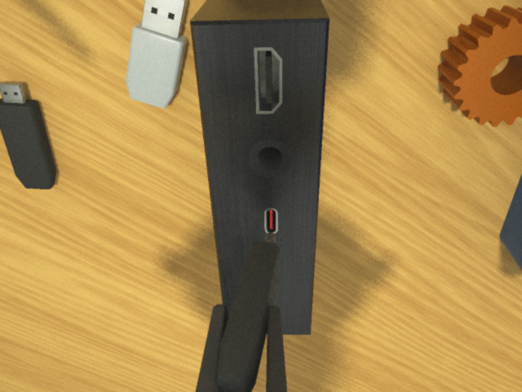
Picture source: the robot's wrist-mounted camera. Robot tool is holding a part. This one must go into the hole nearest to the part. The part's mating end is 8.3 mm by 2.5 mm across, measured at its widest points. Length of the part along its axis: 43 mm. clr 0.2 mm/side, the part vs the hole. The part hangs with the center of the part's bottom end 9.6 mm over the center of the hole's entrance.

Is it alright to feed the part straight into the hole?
Not yet. Swing the part's back end 9 deg right, pivoting on its tip. Then guide it straight in.

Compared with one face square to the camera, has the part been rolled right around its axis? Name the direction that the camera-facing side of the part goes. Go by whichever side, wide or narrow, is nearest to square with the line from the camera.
no
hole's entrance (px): (271, 221)
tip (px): (270, 243)
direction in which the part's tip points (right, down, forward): [0.19, -0.57, 0.80]
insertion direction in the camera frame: [0.03, -0.56, 0.83]
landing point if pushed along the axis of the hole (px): (271, 221)
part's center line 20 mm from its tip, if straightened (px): (269, 299)
